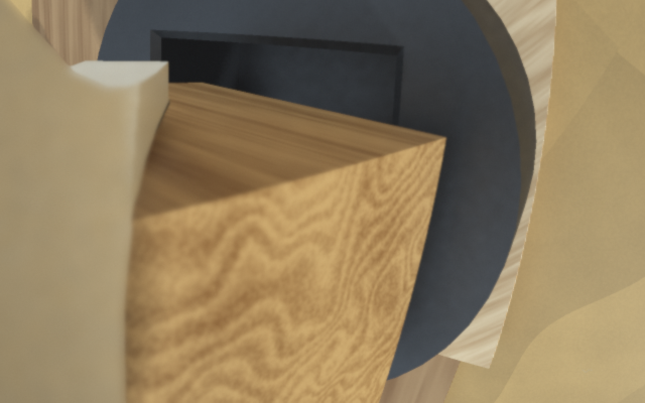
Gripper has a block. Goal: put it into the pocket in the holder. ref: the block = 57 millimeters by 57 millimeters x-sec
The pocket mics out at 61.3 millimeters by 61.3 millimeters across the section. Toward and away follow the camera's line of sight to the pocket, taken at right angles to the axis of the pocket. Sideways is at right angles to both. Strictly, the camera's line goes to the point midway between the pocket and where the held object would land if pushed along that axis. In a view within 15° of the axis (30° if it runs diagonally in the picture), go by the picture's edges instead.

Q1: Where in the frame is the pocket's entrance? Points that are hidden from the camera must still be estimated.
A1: (252, 182)
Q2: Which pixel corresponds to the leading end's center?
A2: (288, 242)
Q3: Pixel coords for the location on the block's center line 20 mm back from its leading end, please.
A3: (219, 269)
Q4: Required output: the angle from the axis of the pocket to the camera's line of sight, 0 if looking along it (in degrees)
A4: 40
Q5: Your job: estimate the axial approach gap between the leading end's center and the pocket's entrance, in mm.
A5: 6.6
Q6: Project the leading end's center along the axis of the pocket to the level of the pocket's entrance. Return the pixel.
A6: (304, 231)
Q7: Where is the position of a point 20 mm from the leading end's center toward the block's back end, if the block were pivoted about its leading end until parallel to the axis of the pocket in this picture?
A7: (227, 281)
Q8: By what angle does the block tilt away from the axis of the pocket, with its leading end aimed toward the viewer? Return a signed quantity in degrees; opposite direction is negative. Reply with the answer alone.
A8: 1
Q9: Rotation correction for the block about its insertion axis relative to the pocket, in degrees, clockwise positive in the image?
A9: -2
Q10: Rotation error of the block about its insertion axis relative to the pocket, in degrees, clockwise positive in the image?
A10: +2
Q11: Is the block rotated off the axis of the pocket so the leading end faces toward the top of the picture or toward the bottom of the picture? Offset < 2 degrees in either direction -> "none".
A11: Down
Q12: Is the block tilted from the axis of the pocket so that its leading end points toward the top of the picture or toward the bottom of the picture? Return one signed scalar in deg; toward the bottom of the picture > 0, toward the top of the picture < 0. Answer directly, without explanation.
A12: 7
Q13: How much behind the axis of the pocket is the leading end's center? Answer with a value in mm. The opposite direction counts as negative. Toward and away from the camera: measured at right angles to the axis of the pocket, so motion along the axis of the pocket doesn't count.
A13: -6.2
